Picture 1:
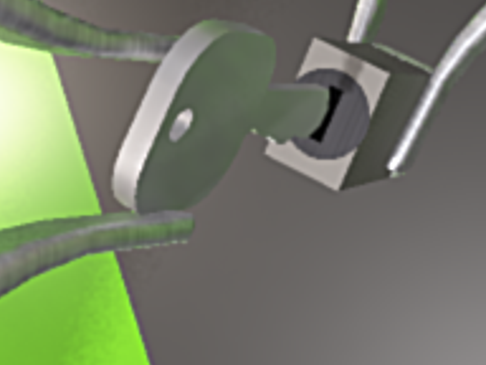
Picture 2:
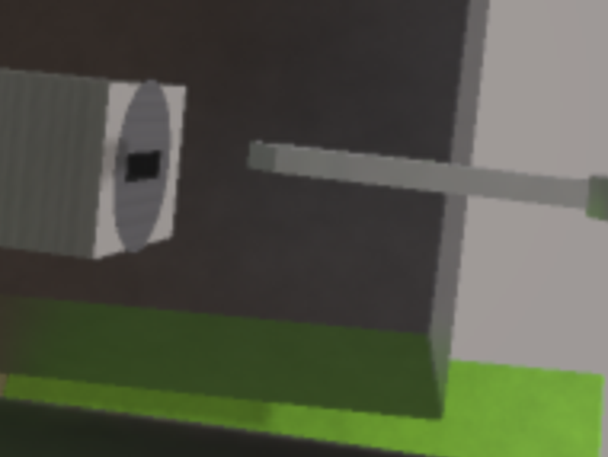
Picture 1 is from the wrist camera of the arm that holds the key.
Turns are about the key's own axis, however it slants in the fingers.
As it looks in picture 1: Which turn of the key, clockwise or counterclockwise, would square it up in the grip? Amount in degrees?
Counterclockwise, 22 degrees
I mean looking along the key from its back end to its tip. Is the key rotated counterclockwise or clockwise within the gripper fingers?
Clockwise
